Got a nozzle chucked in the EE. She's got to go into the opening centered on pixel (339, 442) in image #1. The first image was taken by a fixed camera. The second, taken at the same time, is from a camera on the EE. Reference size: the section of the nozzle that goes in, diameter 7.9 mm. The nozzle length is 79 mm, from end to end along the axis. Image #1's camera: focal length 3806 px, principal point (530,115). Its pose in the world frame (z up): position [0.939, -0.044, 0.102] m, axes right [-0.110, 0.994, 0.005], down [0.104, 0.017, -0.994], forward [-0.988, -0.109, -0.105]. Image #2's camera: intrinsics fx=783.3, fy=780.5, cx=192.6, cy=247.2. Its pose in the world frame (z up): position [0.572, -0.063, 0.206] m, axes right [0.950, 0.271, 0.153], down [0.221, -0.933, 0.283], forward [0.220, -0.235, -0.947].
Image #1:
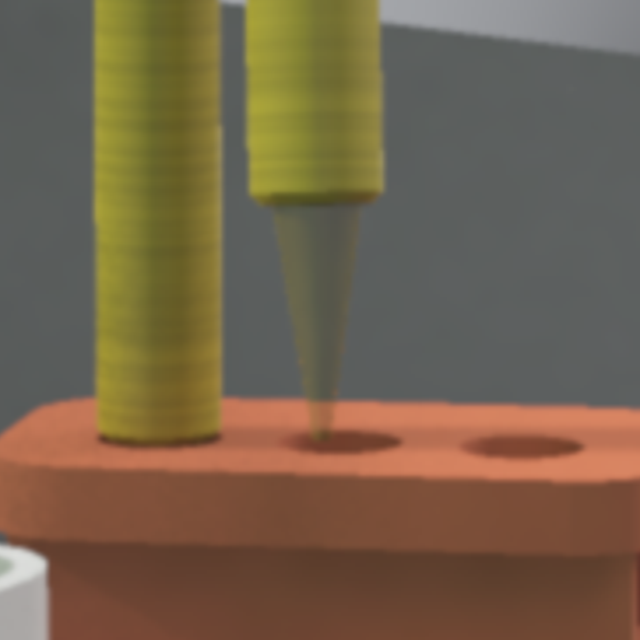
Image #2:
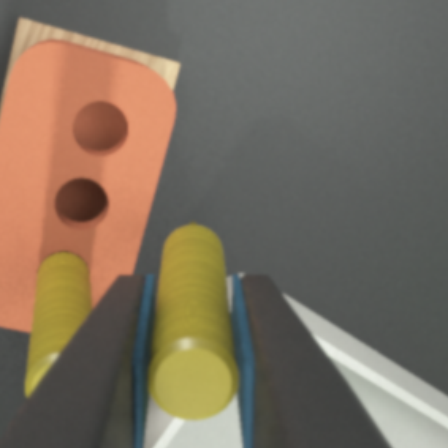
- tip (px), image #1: (321,440)
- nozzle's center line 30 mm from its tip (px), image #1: (314,105)
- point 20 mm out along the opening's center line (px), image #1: (339,236)
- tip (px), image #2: (193,224)
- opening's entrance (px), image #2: (81,204)
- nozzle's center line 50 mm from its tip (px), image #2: (193,304)
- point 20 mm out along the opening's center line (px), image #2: (83,227)
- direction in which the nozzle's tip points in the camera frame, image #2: [0.00, -0.29, 0.96]
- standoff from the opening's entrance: 5.0 mm
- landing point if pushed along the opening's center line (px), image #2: (189,219)
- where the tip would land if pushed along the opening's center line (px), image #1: (321,495)
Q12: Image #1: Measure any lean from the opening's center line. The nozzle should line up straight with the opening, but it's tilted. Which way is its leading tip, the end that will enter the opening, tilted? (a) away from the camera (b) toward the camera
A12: b
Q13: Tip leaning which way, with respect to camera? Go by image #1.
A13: Toward the camera.
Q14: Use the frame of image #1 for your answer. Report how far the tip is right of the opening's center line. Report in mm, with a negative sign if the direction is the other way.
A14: -1.6
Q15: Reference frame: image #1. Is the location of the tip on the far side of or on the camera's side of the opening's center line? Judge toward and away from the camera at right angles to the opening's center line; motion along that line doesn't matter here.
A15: camera's side
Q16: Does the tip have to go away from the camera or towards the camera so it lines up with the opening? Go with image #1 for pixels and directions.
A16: away
